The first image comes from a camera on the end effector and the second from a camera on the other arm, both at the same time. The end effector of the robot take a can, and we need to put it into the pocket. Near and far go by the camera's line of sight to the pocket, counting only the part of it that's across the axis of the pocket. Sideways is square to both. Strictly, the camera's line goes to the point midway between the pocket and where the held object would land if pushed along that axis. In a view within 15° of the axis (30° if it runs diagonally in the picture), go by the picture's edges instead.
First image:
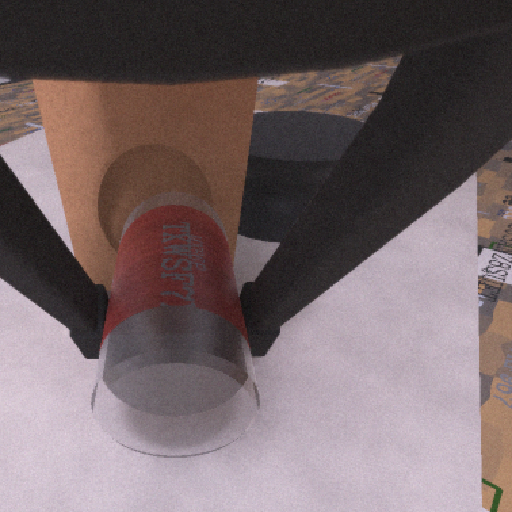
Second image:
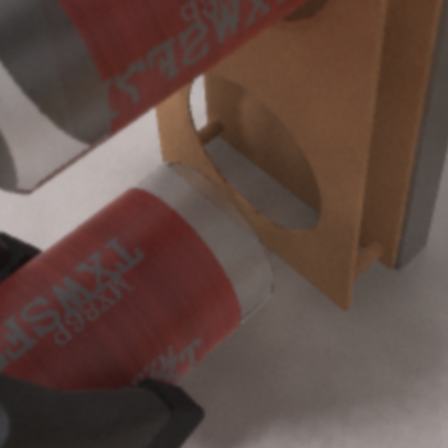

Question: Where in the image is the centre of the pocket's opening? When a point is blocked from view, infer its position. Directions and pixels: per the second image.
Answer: (248, 158)
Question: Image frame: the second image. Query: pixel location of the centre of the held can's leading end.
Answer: (218, 228)
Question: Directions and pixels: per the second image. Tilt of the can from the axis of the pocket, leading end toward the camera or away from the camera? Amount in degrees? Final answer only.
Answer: 0.0 degrees
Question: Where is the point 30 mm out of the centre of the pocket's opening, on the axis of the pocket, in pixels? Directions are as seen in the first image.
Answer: (153, 250)
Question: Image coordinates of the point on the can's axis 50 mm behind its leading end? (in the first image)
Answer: (174, 326)
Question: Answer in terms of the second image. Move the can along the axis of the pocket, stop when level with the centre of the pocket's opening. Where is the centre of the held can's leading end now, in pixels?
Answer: (269, 186)
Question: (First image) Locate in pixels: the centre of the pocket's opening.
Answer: (155, 216)
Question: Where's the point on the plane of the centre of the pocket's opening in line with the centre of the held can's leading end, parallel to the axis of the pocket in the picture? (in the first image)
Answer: (173, 228)
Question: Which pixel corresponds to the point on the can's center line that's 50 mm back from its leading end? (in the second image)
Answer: (59, 357)
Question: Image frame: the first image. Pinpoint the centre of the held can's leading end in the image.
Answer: (173, 249)
